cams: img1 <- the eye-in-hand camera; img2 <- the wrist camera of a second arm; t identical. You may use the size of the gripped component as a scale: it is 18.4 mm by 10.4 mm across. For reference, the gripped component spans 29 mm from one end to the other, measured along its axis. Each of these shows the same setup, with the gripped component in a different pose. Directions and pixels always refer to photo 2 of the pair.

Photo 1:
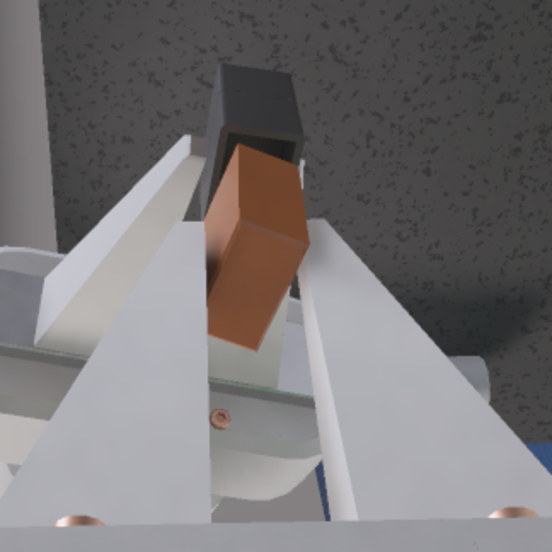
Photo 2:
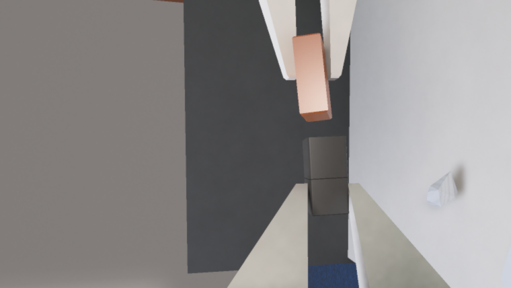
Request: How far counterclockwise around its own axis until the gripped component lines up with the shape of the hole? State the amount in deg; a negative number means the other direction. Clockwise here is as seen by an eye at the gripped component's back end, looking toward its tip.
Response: 12.5

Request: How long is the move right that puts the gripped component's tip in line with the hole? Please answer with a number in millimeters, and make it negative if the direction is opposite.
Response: 2

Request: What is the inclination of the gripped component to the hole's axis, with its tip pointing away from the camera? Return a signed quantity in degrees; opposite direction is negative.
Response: -3.2

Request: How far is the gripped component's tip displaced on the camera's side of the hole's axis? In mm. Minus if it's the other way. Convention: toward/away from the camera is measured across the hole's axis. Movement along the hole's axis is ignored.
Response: -1
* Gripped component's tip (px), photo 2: (316, 117)
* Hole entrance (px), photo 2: (322, 138)

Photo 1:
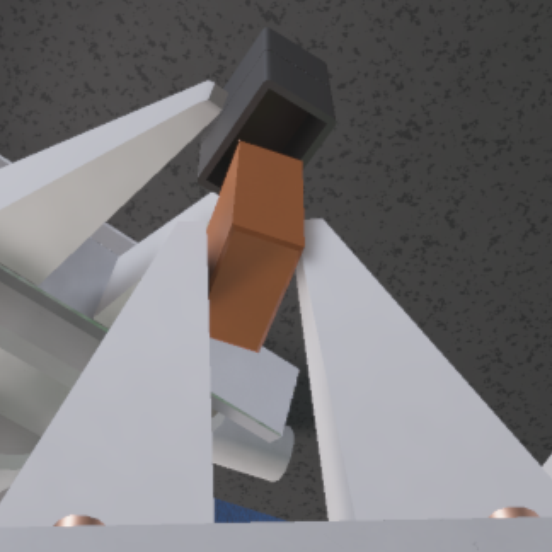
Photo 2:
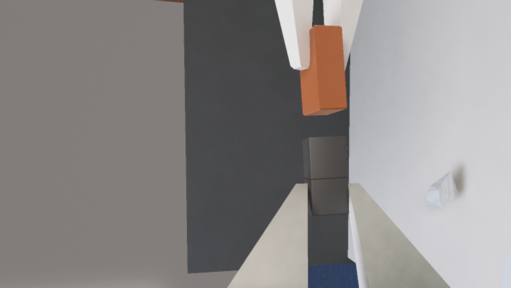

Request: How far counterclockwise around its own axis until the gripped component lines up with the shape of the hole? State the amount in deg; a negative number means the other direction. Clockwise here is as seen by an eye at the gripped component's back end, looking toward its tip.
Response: -13.5

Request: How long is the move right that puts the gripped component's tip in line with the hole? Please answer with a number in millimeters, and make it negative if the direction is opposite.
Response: -1

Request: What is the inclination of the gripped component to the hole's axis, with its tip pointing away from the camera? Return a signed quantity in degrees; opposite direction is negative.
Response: 1.0

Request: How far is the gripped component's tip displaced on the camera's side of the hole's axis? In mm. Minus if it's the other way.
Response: 5
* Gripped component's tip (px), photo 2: (324, 112)
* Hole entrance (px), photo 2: (322, 138)

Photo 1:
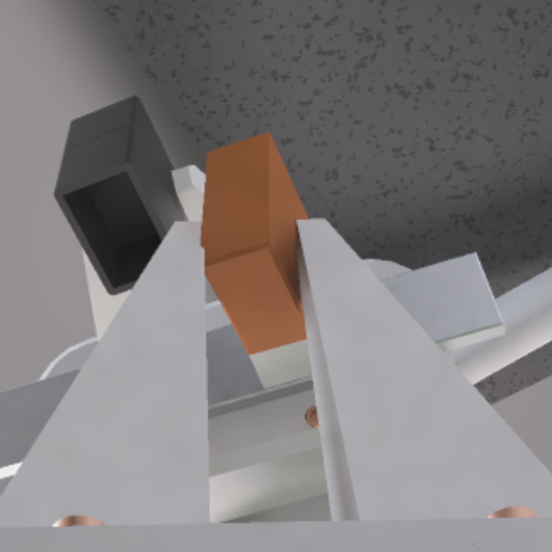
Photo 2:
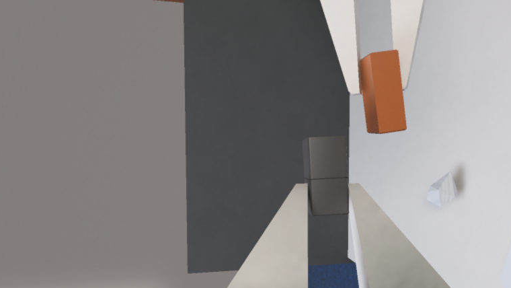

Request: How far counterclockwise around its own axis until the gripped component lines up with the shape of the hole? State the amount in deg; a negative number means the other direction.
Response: -0.4

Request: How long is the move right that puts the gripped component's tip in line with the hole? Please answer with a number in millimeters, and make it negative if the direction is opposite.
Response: -24

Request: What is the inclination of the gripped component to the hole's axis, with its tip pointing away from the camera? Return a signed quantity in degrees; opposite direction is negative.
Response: 6.4

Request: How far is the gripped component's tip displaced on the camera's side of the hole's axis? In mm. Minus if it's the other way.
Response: -5
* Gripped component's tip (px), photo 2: (386, 131)
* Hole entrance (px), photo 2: (322, 138)
